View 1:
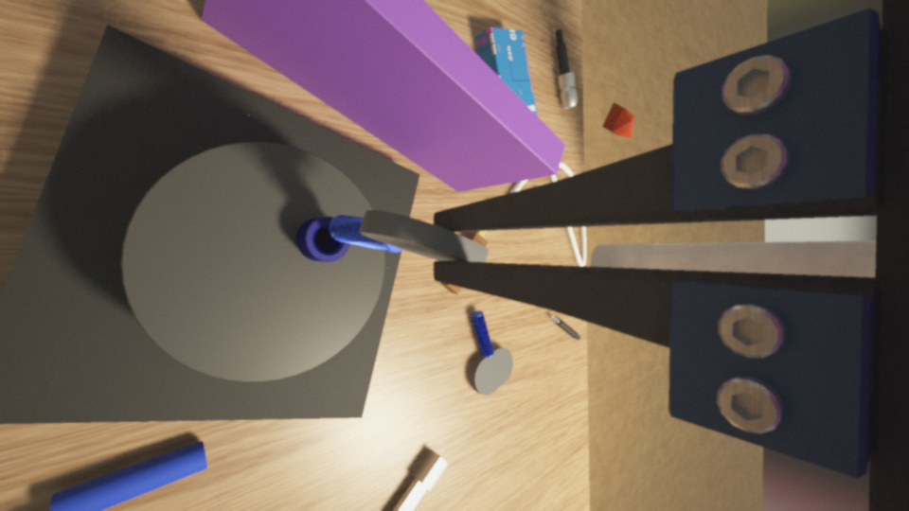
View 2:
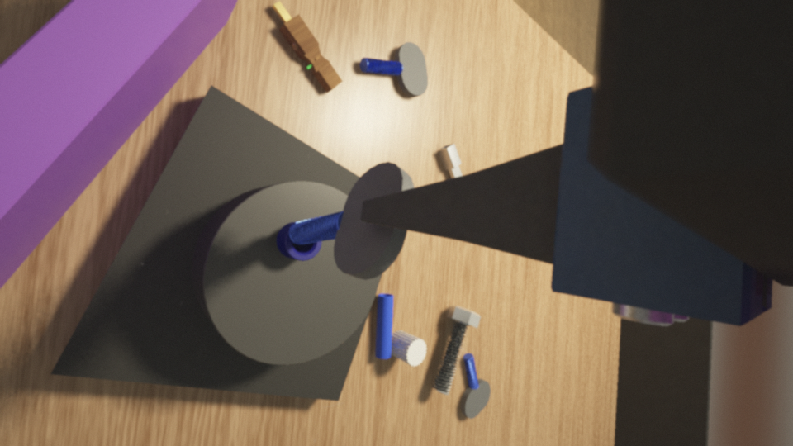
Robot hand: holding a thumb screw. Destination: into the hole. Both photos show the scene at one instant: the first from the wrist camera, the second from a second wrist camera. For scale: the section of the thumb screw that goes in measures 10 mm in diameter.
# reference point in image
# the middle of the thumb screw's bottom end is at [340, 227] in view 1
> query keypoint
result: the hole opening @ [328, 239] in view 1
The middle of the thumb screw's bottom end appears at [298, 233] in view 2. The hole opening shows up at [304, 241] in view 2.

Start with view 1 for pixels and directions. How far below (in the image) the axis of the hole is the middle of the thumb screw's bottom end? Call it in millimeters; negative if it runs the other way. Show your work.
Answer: Tip at [340, 227], hole at [328, 239]
Gap along the axis ≈ 2.9 mm
Pushed straight in, it lands at [337, 228]
Its miss has a component of 10.4 px toward the top of the picture
Scale that way ≈ 2.65 px/mm
Offset = 10.4 / 2.65 = 3.9 mm
Final answer: -3.9
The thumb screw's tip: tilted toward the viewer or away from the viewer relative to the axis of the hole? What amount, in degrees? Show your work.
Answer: If it were straight, the thumb screw would be seen about 22° from end-on
It's seen about 32° from end-on
Its tail end leans 32 - 22 = 10° away from the viewer, so its tip points toward the viewer
Final answer: Toward, 10°
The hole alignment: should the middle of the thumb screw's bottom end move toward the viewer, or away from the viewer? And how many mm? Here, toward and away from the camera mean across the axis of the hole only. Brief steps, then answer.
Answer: View 1: tip at [340, 227], hole at [328, 239]
View 2: tip at [298, 233], hole at [304, 241]
Let g be the gap along the axis, d the offset away from view 1's camera, and s the offset downward in view 1
s ≈ -3.9 mm
In view 1 it looks 4.4 mm out along the axis: 0.35 g + 0.94 d + 0.04 s = 4.4
In view 2 it looks -2.9 mm out along the axis: 0.4 g - 0.13 d + 0.91 s = -2.9
Solving: g = 2.9 mm, d = 3.8 mm
Final answer: Toward, 3.8 mm
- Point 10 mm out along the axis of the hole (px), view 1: [339, 238]
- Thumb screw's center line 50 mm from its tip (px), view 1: [434, 244]
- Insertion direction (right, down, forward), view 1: [-0.63, -0.02, 0.78]
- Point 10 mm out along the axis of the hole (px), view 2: [314, 243]
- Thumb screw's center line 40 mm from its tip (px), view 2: [359, 221]
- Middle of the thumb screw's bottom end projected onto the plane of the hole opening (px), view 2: [296, 233]
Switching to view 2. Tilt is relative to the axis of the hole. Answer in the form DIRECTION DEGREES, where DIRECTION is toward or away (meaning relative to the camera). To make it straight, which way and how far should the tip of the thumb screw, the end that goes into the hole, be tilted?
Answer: away 7
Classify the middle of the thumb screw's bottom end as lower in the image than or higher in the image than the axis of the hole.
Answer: Higher
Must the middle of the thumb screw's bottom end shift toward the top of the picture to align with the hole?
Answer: No
